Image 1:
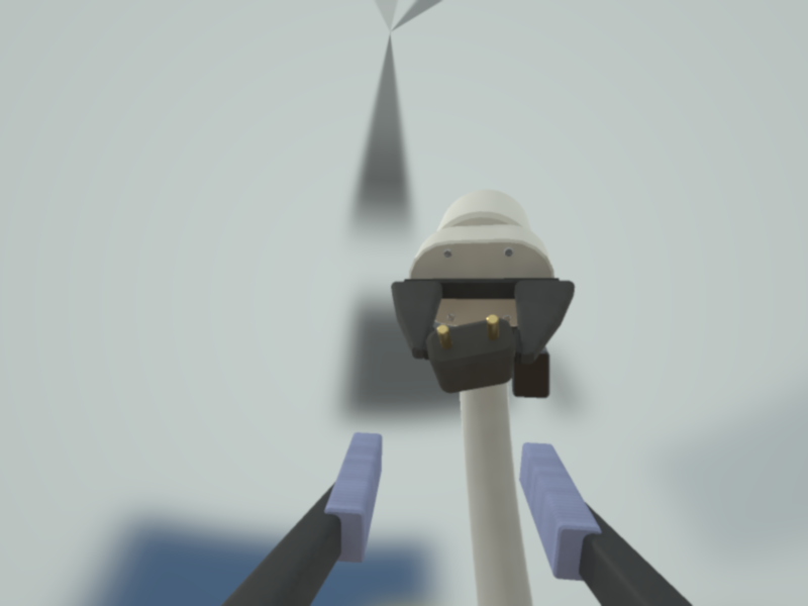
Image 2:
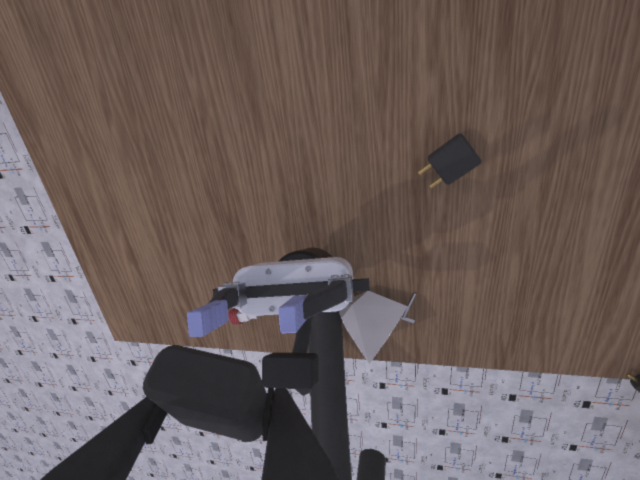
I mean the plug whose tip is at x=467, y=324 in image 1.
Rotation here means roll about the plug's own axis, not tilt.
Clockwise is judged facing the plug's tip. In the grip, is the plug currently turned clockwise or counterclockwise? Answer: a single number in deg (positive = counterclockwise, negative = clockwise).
14
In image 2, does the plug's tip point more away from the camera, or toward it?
away
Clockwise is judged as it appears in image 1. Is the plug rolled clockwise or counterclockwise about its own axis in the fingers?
counterclockwise
